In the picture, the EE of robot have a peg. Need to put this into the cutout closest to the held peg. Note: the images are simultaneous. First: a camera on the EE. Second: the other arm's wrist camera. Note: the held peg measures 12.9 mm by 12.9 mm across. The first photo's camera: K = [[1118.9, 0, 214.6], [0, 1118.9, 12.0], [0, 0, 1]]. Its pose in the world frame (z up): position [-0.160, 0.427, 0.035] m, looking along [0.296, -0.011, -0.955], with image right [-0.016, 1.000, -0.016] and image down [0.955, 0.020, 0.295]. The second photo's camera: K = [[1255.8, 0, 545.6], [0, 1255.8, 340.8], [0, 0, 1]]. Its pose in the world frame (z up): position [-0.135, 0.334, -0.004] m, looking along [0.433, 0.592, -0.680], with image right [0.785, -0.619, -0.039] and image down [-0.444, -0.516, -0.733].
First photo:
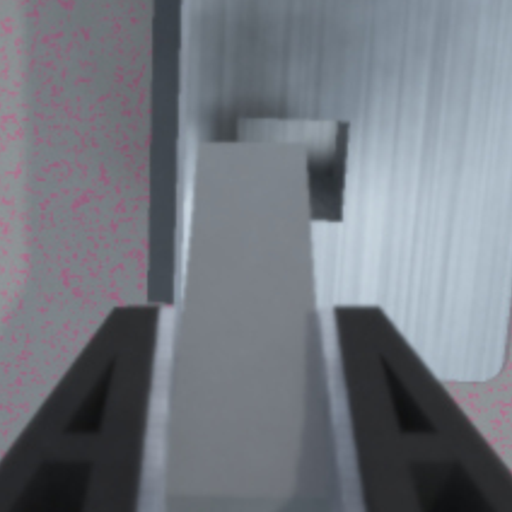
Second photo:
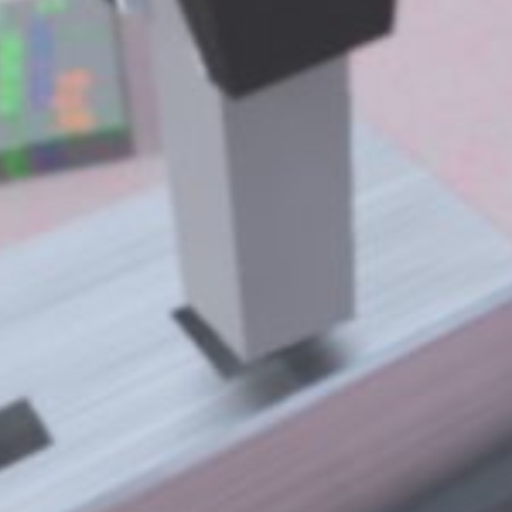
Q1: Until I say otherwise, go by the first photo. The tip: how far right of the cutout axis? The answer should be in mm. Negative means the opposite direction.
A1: -5.0

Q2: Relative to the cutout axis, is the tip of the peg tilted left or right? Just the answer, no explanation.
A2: Right

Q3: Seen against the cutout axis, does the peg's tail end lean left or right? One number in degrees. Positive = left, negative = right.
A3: 2

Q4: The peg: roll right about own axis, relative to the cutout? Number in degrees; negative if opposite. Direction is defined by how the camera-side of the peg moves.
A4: -3

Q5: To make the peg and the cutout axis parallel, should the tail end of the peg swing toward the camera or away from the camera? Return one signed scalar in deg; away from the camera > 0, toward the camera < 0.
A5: -7

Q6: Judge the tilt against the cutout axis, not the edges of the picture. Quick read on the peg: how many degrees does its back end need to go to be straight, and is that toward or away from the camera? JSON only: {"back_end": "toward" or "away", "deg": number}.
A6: {"back_end": "toward", "deg": 7}

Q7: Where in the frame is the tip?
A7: (251, 187)

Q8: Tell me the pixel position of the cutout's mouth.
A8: (291, 170)

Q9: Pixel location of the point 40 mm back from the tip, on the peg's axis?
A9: (248, 437)

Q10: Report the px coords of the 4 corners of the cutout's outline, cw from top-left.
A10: (238, 117), (349, 121), (342, 222), (233, 217)

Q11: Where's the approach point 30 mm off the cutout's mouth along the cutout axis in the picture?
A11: (305, 298)

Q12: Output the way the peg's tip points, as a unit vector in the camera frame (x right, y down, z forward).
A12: [0.04, -0.42, 0.91]

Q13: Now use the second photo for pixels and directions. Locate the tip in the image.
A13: (269, 307)

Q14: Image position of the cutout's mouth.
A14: (253, 318)

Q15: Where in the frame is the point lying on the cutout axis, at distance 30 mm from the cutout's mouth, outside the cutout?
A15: (190, 77)

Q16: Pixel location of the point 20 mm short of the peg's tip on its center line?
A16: (256, 140)

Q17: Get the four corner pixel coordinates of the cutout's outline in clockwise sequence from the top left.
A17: (168, 312), (279, 261), (340, 323), (224, 381)

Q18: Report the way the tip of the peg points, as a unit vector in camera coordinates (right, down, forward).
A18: [-0.08, 0.78, 0.63]

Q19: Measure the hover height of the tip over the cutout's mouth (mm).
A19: 4.7 mm

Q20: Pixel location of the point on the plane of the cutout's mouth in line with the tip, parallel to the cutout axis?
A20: (278, 341)

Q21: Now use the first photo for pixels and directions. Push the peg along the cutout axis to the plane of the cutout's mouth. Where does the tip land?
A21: (251, 171)
